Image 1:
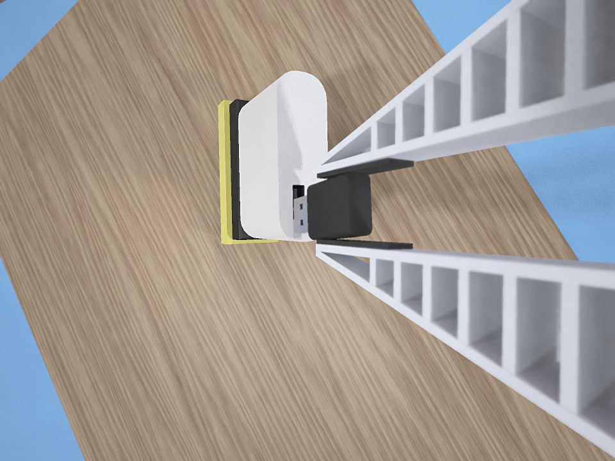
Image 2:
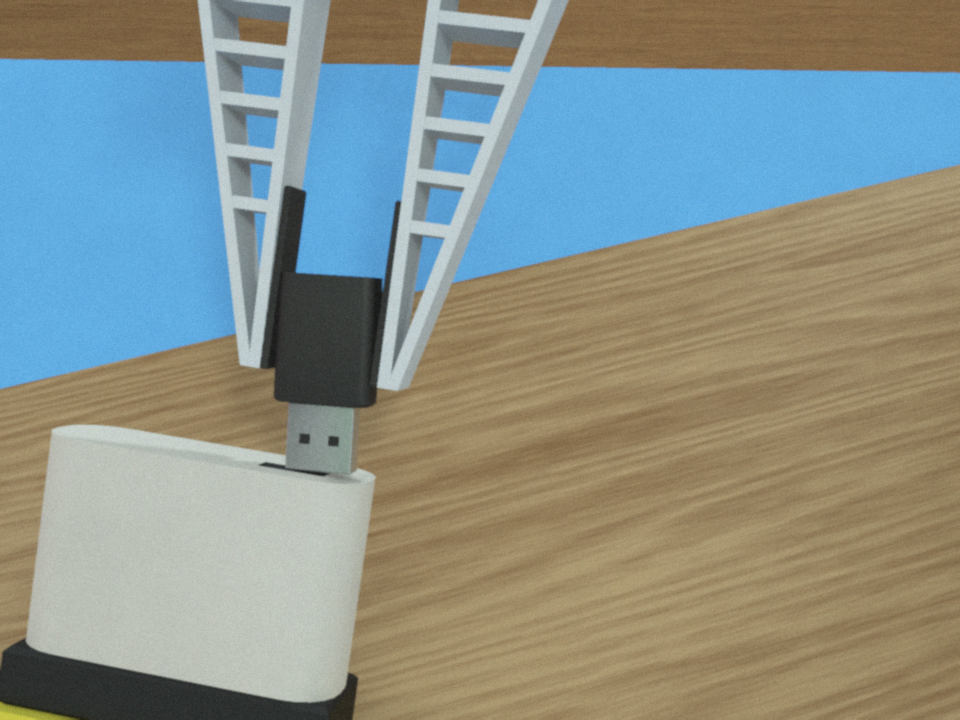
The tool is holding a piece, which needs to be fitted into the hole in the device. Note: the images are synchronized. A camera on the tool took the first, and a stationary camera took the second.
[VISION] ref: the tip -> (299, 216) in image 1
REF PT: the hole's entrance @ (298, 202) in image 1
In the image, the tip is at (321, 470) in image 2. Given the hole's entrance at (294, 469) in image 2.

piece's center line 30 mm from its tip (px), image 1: (350, 205)
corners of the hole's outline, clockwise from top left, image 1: (292, 184), (304, 185), (305, 219), (293, 219)
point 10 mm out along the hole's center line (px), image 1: (313, 200)
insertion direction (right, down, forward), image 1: [-0.49, -0.01, 0.87]
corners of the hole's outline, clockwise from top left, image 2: (256, 465), (265, 461), (330, 473), (323, 476)
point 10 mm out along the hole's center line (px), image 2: (301, 413)
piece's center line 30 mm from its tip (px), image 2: (330, 301)
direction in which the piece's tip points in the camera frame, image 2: [-0.06, 1.00, 0.05]
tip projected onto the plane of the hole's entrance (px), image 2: (320, 473)
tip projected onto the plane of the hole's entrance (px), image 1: (298, 216)
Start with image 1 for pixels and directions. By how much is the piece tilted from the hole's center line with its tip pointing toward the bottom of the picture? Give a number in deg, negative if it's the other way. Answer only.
+5
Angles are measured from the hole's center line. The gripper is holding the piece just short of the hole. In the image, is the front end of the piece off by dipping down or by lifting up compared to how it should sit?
down
